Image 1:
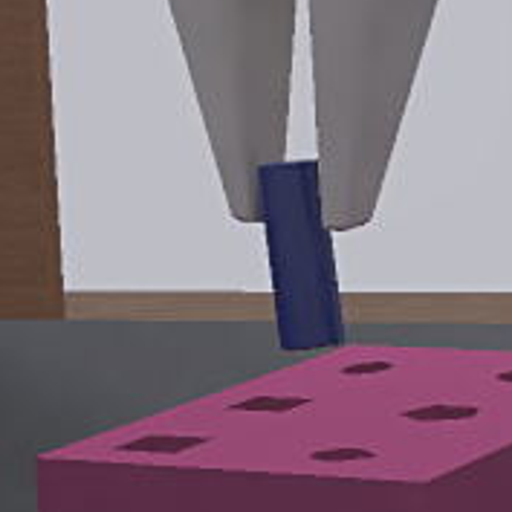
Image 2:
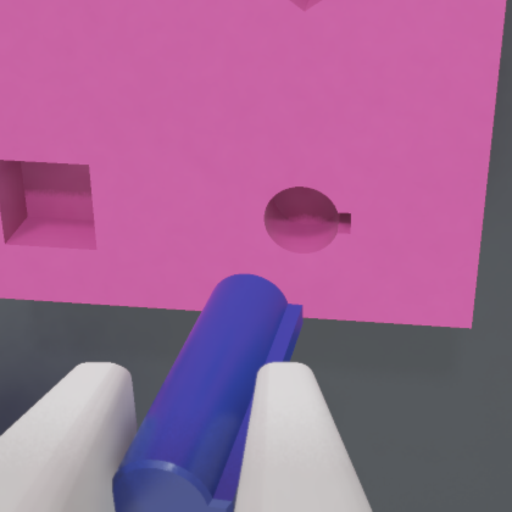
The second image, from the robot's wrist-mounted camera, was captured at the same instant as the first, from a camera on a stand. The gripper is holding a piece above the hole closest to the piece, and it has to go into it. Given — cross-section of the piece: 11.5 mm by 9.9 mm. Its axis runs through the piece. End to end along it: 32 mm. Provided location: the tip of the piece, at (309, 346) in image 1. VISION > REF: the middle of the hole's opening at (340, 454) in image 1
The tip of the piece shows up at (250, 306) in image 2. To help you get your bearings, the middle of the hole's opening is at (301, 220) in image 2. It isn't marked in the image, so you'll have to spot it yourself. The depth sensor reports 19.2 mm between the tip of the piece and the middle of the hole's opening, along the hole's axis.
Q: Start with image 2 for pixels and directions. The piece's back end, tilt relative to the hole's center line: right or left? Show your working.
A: Tip at (250, 306)
30 mm back along its center line: (167, 490)
If it were straight, that would be at (197, 493)
The difference has a component of 30.0 px left
At about 11.04 px/mm, that's 30.0 / 11.04 = 2.7 mm
Its back end leans asin(2.7 / 30) = 5° that way, so its tip points right
Final answer: left
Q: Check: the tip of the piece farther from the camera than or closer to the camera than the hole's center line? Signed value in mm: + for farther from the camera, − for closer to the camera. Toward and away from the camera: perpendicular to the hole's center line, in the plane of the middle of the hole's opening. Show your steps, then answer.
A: Image 2: tip at (250, 306), hole at (301, 220)
Image 1: tip at (309, 346), hole at (340, 454)
Let g be the gap along the axis, d the offset away from image 2's camera, and s the offset to the right in image 2
s ≈ -3.6 mm
In image 2 it looks 11.5 mm out along the axis: 0.49 g + 0.87 d + 0.03 s = 11.5
In image 1 it looks 18.9 mm out along the axis: 0.98 g - 0.15 d - 0.13 s = 18.9
Solving: g = 19.2 mm, d = 2.5 mm
Final answer: 2.5
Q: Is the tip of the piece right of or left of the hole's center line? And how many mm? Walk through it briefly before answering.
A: Tip at (250, 306), hole at (301, 220)
Gap along the axis ≈ 19.2 mm
Pushed straight in, it lands at (272, 229)
Its miss has a component of 26.0 px left
Scale that way ≈ 7.14 px/mm
Offset = 26.0 / 7.14 = 3.6 mm
Final answer: left, 3.6 mm
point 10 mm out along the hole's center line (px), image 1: (337, 397)
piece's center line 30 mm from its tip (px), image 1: (286, 174)
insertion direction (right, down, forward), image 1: [0.05, 1.00, 0.09]
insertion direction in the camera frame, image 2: [0.07, -0.40, 0.91]
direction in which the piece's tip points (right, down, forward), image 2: [0.16, -0.39, 0.91]
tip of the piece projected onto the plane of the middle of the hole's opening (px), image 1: (314, 455)
